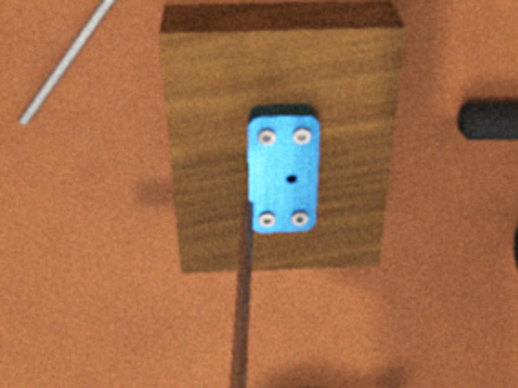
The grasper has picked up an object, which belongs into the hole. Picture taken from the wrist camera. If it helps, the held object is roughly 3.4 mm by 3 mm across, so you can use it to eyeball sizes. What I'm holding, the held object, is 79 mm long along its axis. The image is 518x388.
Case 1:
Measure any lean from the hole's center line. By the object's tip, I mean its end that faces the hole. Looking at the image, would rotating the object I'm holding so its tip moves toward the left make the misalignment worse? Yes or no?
No
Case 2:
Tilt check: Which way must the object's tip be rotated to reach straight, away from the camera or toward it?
The tip must be rotated 5° toward the camera.
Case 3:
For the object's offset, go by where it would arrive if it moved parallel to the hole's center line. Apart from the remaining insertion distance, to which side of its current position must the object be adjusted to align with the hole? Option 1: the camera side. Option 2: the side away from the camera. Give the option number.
2
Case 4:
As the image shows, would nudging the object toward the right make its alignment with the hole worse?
No
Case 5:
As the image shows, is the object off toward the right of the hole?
No
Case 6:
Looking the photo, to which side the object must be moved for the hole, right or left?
Right
